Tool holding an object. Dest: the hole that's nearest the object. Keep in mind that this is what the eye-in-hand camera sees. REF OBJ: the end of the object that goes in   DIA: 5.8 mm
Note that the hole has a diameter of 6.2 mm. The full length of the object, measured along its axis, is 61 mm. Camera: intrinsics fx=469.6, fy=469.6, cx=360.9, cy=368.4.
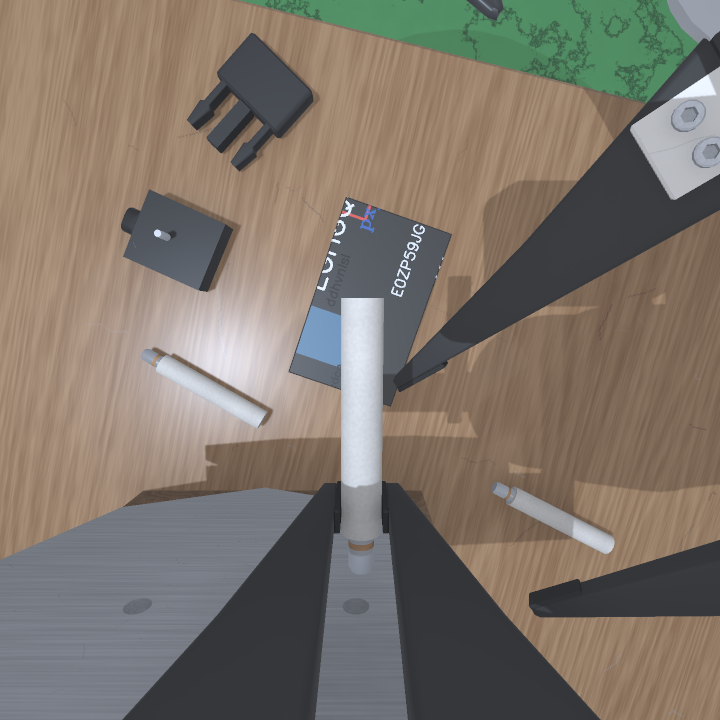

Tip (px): x=361, y=568
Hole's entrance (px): x=356, y=606
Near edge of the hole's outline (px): x=355, y=614
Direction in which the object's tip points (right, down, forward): [0.00, 0.99, 0.14]
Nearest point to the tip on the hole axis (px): x=356, y=569

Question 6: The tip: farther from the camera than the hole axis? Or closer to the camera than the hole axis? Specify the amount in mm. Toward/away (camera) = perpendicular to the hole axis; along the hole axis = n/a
Farther, 0.2 mm

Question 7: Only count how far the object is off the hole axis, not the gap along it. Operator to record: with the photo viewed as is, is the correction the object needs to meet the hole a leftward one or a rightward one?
Leftward

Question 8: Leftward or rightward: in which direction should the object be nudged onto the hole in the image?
Leftward

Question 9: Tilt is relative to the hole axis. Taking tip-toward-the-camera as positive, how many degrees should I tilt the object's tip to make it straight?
2 degrees

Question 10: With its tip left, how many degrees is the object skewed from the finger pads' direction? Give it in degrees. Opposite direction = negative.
0
